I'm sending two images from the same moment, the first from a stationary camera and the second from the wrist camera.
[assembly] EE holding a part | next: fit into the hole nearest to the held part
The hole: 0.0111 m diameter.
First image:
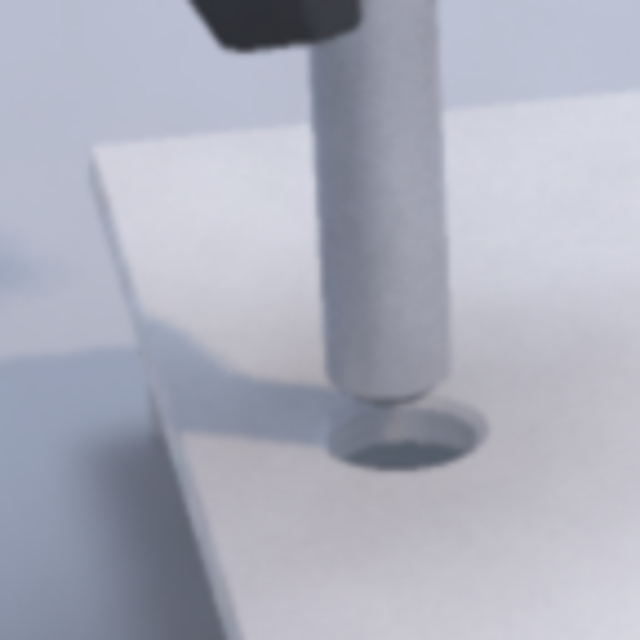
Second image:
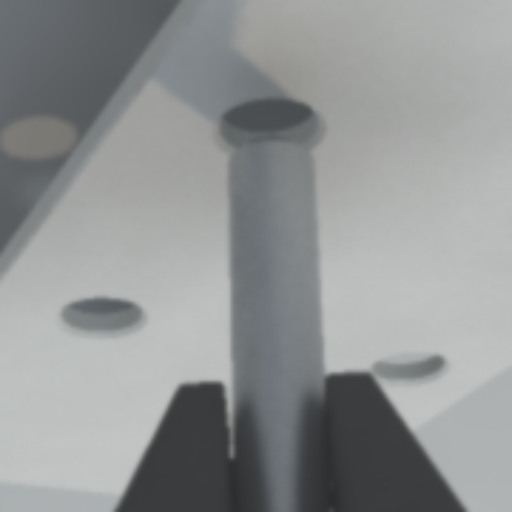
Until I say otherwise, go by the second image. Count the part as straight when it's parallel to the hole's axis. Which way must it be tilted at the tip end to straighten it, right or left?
left

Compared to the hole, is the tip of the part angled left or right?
Right.

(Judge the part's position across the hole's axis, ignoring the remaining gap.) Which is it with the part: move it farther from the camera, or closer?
Move it farther from the camera, 1.3 mm.

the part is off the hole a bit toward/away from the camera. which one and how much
toward, 1.3 mm

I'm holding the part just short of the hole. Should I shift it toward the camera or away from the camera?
I should shift it away from the camera.

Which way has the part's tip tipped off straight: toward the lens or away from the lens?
Toward the lens, by 2.1°.

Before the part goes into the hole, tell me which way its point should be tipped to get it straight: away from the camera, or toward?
Away

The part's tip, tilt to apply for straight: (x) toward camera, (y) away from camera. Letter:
y
